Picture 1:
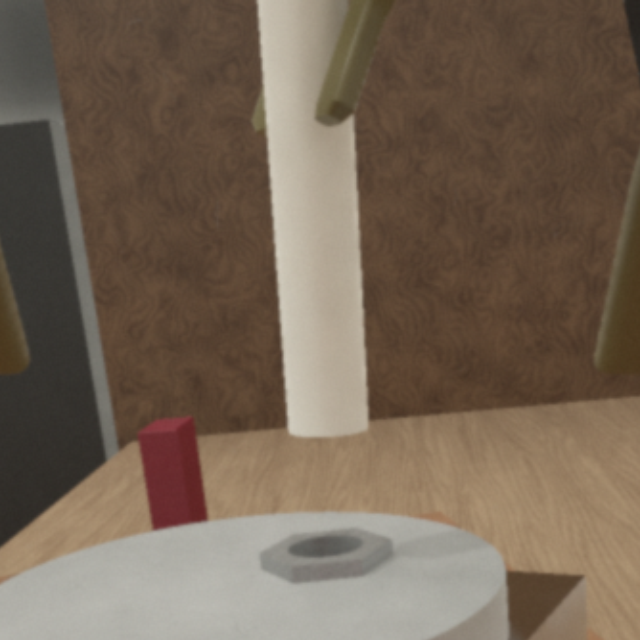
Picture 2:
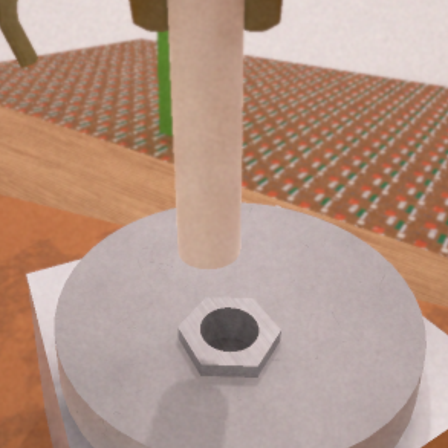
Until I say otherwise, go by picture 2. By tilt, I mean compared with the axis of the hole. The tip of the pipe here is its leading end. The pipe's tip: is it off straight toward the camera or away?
Away, by 2°.
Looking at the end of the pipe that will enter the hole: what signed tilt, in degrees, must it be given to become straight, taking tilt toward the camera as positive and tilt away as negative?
2°
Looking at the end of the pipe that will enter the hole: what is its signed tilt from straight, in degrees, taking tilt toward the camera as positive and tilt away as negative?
-2°
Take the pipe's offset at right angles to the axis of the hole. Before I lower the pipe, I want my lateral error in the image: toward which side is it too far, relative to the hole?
The left.
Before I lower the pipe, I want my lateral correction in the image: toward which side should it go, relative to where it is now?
The right.
